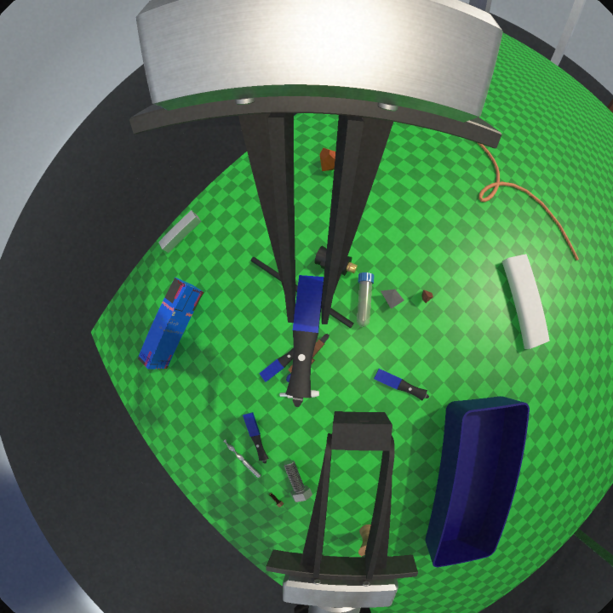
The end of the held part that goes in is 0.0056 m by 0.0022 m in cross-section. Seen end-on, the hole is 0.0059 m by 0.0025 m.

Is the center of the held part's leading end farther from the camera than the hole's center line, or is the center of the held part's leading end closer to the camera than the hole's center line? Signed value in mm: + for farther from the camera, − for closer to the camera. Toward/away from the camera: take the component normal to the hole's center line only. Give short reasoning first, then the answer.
Tip at (297, 406), hole at (365, 421)
Gap along the axis ≈ 6.2 mm
Pushed straight in, it lands at (296, 416)
Its miss has a component of 1.4 px farther from the camera
Scale that way ≈ 0.5 px/mm
Offset = 1.4 / 0.5 = 2.8 mm
Final answer: 2.8
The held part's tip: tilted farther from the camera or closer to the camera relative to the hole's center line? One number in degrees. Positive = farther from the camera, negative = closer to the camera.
-1
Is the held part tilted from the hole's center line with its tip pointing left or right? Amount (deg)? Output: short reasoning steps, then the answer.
Tip at (297, 406)
50 mm back along its center line: (306, 320)
If it were straight, that would be at (300, 319)
The difference has a component of 5.9 px right
At about 1.75 px/mm, that's 5.9 / 1.75 = 3.4 mm
Its rear end leans asin(3.4 / 50) = 4° that way, so its tip points left
Final answer: Left, 4°
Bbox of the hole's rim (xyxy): [359, 420, 370, 421]
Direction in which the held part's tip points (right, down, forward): [-0.11, 0.98, -0.15]
